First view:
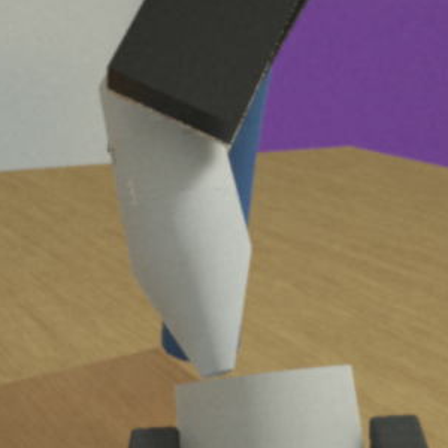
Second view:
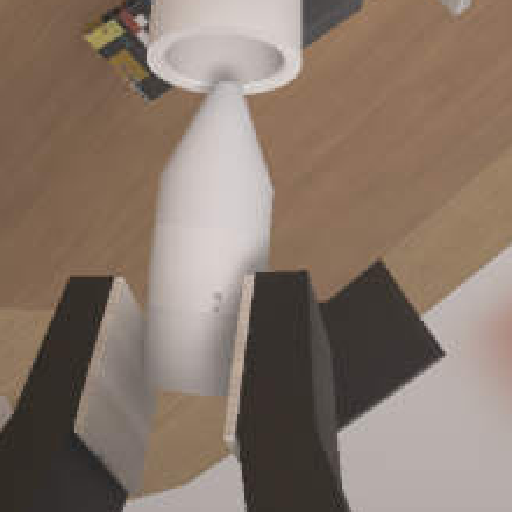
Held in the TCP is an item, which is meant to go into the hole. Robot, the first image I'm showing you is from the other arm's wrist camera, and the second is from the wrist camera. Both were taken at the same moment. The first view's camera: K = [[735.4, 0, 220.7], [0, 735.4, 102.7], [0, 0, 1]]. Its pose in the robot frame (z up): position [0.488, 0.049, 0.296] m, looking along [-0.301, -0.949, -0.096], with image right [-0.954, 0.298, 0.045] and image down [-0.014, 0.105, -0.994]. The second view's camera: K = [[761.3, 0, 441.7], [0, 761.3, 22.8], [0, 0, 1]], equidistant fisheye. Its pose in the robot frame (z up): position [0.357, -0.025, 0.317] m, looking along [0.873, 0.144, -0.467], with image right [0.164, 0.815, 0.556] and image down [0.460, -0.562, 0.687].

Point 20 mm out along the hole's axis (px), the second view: [220, 190]
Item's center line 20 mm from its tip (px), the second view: [213, 210]
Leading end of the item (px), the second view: [228, 85]
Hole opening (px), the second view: [223, 63]
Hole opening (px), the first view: [262, 376]
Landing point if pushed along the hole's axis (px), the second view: [228, 80]

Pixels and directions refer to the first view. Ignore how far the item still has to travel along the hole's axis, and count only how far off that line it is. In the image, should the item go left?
No

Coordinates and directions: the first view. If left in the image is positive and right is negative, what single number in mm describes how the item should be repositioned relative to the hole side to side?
-6.0 mm

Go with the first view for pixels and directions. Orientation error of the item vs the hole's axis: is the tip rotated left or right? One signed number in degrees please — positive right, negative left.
8
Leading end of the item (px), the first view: [217, 373]
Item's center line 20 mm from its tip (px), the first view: [186, 236]
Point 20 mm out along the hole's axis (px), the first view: [245, 230]
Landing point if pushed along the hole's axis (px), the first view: [218, 381]
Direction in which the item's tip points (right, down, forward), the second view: [0.04, -0.93, 0.37]

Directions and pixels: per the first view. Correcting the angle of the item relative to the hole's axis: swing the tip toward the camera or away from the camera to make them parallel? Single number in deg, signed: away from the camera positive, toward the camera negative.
6
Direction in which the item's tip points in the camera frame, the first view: [0.23, 0.85, -0.47]
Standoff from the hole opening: 0.9 mm

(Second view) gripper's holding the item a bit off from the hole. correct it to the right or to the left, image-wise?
to the left

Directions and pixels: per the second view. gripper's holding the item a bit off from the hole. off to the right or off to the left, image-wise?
to the right

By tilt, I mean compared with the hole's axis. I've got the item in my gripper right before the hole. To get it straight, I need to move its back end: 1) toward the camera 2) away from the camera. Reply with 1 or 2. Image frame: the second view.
1

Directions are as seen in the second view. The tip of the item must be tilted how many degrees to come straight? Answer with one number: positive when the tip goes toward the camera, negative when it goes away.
-8°
